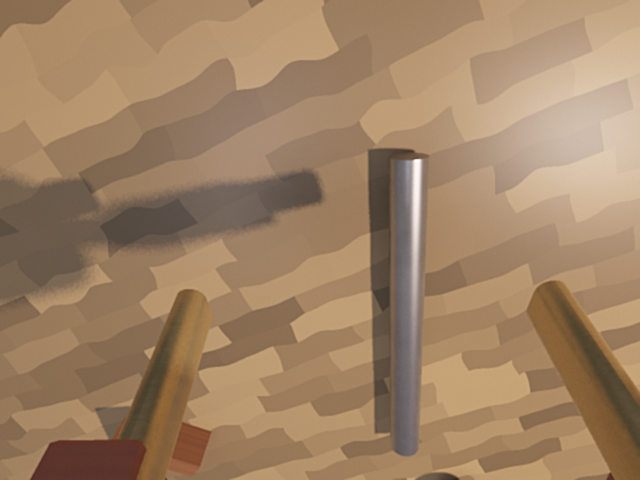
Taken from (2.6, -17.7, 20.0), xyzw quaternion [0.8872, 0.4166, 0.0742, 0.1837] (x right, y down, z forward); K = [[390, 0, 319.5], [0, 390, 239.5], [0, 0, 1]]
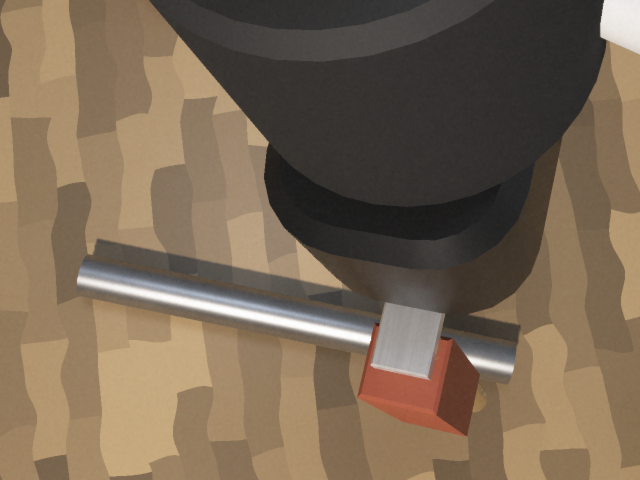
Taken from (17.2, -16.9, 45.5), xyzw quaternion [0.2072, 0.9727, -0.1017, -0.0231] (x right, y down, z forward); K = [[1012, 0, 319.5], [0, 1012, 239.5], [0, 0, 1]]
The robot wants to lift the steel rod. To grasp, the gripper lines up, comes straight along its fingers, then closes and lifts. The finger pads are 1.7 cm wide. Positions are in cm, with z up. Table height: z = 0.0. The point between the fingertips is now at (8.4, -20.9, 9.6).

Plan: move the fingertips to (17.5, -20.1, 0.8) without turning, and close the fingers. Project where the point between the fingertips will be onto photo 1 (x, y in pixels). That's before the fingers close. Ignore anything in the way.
(461, 319)

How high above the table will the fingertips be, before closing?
0.8 cm

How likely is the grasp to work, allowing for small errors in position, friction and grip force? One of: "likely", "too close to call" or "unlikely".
likely
